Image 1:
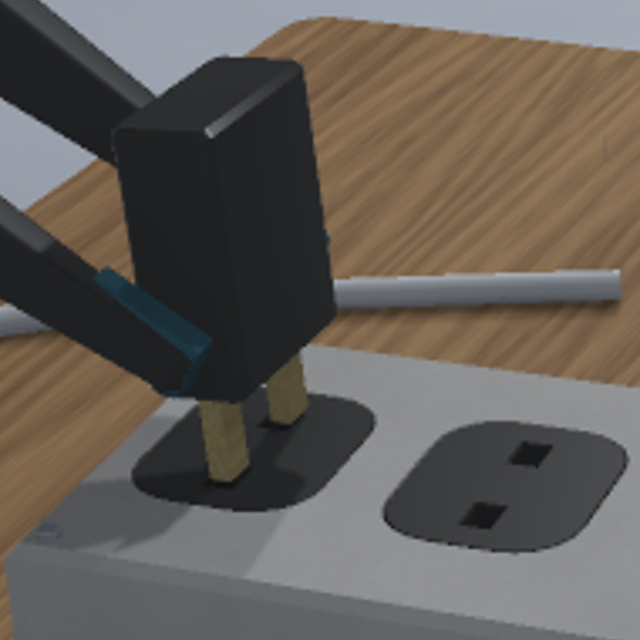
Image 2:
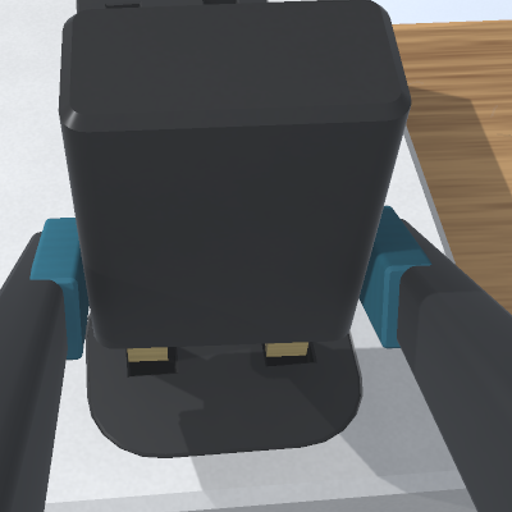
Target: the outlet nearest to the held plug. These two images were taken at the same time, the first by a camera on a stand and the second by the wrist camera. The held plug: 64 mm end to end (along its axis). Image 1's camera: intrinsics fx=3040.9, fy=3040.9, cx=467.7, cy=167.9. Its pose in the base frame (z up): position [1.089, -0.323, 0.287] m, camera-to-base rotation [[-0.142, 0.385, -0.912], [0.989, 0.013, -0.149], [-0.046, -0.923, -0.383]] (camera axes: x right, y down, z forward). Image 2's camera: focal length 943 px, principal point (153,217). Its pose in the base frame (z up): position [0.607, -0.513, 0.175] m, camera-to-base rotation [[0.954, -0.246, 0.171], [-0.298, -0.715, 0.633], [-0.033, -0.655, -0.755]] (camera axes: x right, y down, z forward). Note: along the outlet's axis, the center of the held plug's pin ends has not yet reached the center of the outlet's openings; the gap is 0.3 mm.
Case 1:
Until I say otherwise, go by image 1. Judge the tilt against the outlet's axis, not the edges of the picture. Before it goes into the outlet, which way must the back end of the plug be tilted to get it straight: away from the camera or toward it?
The back end must be tilted 2° toward the camera.
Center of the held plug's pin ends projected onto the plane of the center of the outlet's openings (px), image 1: (261,446)

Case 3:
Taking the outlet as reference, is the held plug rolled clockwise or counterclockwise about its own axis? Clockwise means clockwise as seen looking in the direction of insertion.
Clockwise

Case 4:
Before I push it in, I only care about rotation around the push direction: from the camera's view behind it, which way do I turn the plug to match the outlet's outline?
Counterclockwise
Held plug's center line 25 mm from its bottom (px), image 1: (241,311)
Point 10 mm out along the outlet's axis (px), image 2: (221,318)
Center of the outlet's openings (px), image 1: (255,447)
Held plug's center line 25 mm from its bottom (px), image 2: (220,261)
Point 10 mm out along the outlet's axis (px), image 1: (250,394)
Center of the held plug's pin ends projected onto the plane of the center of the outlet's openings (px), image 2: (216,349)
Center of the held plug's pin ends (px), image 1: (260,444)
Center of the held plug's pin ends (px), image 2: (216,348)

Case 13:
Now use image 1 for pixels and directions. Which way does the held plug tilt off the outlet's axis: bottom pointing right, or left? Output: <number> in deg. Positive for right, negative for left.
4

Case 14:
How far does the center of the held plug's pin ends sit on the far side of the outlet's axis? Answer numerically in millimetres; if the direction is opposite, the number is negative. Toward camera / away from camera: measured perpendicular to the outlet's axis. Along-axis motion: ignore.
0.1
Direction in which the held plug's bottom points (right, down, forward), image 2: [0.03, 0.60, 0.80]
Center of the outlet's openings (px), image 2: (220,354)

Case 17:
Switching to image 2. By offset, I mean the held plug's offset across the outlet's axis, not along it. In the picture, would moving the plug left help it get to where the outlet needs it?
No

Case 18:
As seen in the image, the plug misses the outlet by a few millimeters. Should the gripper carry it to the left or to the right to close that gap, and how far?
To the right, 0.7 mm
